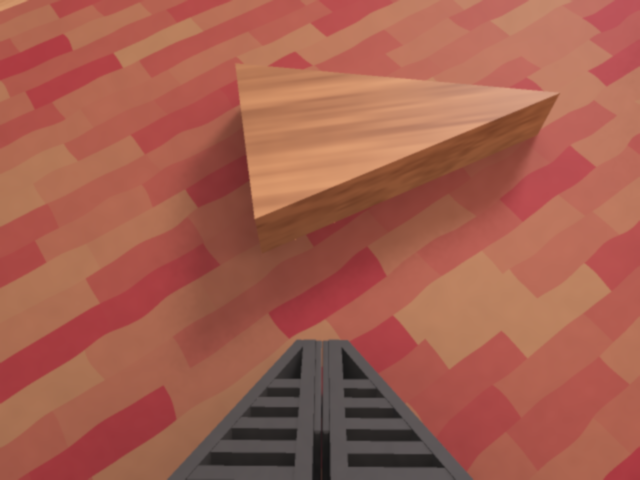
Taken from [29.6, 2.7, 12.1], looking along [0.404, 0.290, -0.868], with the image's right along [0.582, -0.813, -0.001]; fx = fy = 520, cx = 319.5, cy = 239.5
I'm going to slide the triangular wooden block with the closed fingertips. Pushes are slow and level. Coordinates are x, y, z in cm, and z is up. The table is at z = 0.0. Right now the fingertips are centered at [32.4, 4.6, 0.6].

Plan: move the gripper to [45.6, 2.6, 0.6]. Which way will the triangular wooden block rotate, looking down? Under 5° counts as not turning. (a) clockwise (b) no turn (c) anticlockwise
b

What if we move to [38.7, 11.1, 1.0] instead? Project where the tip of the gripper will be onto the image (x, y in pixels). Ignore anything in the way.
[267, 72]
